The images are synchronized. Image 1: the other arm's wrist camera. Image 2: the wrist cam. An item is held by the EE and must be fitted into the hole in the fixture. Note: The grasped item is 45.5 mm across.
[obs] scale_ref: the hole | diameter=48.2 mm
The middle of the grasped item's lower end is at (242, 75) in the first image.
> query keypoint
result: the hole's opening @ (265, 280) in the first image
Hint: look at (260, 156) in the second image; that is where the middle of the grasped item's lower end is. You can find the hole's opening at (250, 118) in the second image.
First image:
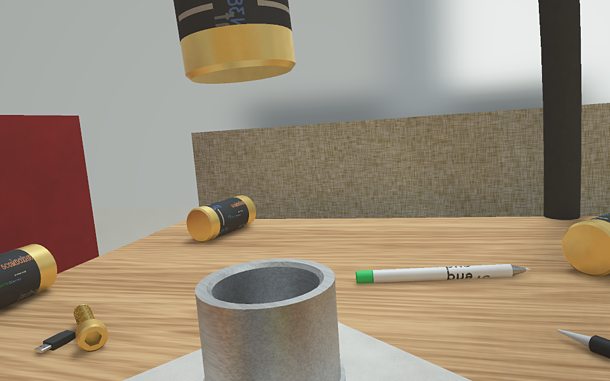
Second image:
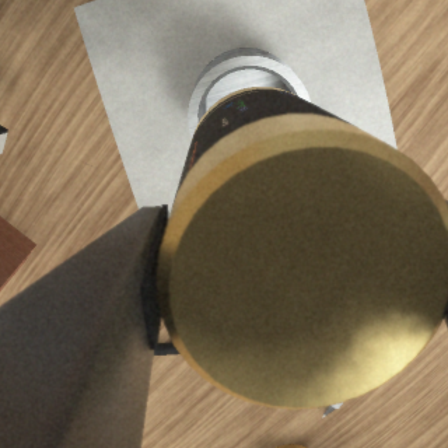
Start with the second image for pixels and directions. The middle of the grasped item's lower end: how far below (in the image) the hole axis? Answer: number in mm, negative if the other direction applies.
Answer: -2.6
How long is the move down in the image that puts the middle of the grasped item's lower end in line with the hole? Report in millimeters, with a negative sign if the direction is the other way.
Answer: 2.6
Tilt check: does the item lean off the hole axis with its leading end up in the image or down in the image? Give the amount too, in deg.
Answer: 3 degrees down
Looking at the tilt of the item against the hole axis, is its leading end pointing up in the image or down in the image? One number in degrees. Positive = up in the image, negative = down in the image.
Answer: -3
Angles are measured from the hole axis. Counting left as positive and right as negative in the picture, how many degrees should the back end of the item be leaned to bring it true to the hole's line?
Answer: 2°
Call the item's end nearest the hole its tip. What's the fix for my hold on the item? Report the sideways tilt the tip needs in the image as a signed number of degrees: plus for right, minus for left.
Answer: 2°
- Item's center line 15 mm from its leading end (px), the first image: (236, 38)
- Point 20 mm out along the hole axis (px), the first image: (262, 236)
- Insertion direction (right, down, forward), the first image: [0.07, 0.99, 0.15]
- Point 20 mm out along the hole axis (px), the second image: (252, 125)
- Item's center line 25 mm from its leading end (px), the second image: (268, 174)
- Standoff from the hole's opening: 89.3 mm
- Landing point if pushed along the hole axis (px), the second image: (250, 113)
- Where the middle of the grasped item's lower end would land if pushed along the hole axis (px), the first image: (260, 281)
